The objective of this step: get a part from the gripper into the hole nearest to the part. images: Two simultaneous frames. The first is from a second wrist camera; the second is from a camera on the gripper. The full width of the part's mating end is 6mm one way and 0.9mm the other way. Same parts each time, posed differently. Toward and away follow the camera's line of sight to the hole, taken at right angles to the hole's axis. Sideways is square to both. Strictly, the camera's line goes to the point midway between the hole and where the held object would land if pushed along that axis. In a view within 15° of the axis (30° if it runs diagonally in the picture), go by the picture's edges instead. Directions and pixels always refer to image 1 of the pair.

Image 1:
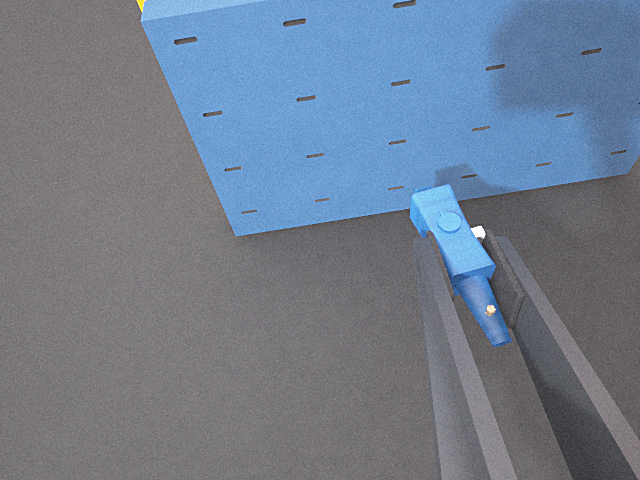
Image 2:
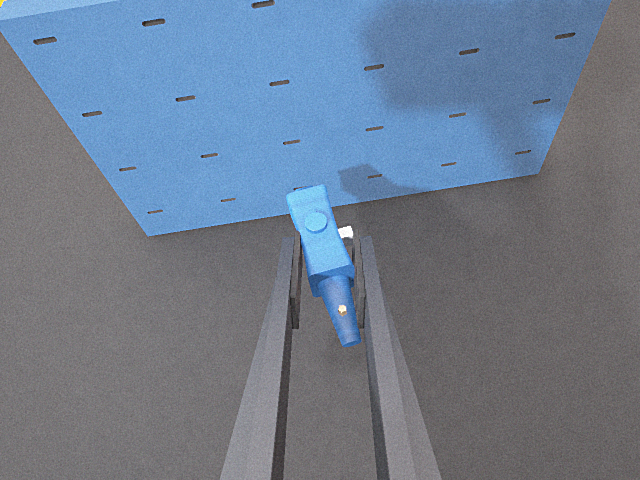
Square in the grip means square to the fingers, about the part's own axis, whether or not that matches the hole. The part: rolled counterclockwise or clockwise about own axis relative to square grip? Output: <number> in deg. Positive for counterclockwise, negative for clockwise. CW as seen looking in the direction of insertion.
6
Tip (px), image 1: (422, 188)
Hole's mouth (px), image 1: (397, 142)
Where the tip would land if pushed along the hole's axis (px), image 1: (404, 134)

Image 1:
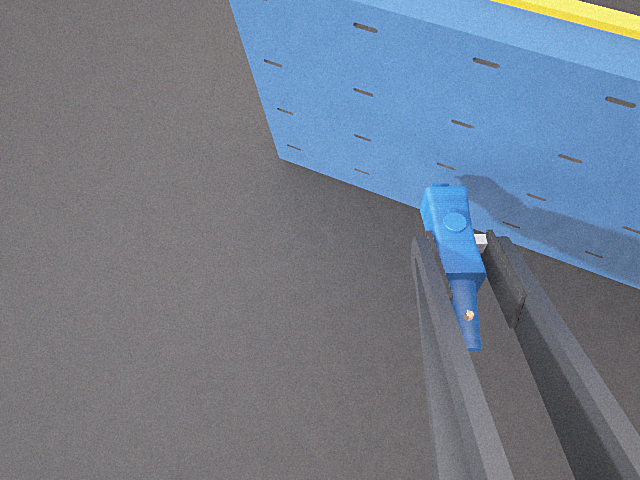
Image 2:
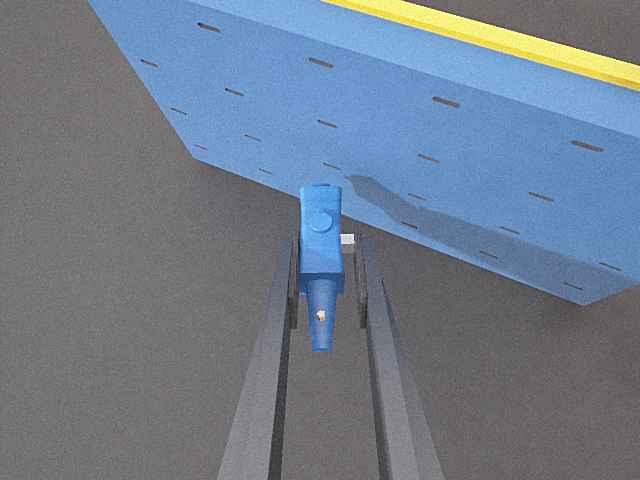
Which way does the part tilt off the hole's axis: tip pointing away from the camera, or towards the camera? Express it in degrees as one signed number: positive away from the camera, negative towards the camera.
16
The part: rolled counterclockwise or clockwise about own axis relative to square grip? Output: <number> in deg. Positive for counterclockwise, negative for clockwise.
0
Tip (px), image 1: (439, 184)
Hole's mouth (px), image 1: (445, 166)
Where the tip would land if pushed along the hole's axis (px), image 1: (449, 160)

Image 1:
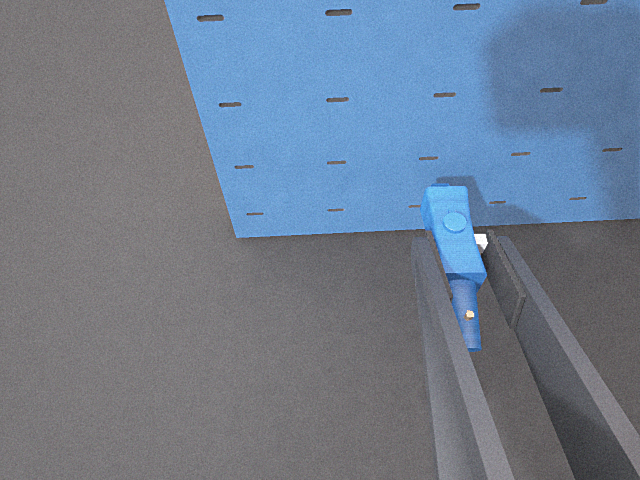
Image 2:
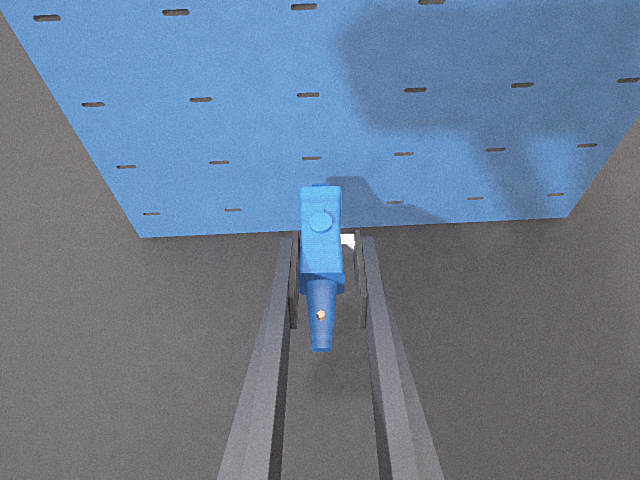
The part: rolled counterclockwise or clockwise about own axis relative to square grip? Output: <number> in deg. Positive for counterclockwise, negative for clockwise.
0
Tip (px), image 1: (439, 184)
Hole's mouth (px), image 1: (428, 158)
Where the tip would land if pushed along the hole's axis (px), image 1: (435, 164)
